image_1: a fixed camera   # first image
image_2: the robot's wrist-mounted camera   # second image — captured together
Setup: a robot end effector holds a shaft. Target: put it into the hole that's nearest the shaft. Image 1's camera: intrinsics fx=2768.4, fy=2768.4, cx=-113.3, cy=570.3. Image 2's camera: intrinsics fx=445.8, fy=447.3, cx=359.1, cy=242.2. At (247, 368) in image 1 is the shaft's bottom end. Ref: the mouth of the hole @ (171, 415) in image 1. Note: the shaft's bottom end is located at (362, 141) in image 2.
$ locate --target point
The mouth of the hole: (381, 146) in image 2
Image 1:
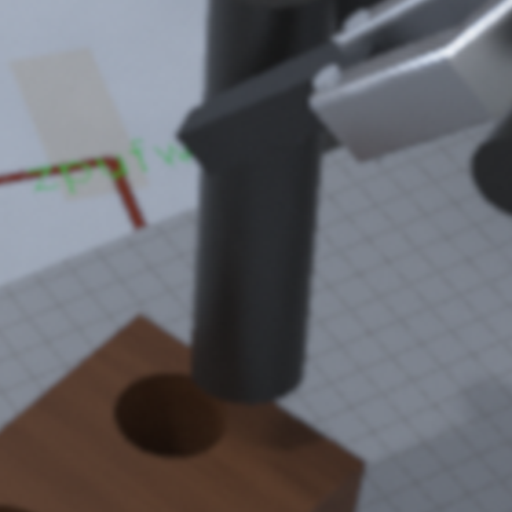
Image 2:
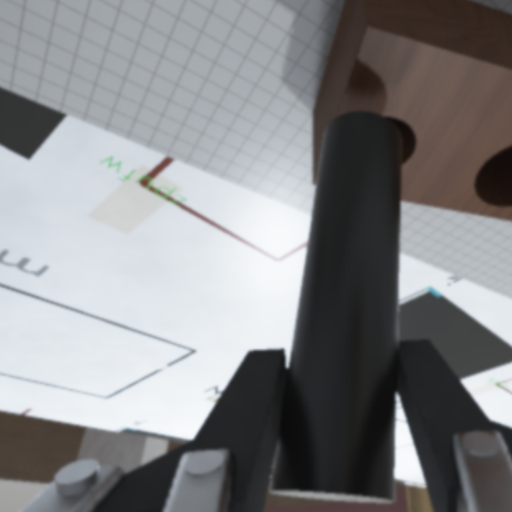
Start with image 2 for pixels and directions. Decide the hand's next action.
Tilt the shaft's back end 9° to the right and 5° toward the viewer, pivoting on its leading end. Move the shaft 5.5 mm to the right and 13.1 mm away from the viewer. Then slide it straight in.
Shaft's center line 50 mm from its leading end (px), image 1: (260, 158)
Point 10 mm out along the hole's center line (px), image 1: (175, 382)
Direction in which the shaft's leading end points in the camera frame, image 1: [0.04, 0.73, 0.68]
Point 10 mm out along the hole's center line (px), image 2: (384, 166)
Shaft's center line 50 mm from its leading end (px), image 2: (348, 300)
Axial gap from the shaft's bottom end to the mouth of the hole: 12.6 mm
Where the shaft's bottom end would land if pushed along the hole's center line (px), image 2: (359, 115)
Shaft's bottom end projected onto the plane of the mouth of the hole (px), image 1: (241, 409)

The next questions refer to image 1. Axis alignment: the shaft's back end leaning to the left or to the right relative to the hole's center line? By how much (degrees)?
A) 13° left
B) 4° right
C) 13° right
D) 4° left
D

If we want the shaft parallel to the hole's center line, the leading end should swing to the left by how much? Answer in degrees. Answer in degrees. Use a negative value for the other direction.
+4

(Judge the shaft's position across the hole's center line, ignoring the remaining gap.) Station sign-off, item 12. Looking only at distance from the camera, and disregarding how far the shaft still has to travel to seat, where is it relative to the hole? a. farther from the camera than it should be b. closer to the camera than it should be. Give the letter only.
a

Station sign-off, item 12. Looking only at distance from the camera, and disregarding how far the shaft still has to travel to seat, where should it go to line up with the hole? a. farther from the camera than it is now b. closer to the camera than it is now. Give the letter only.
b
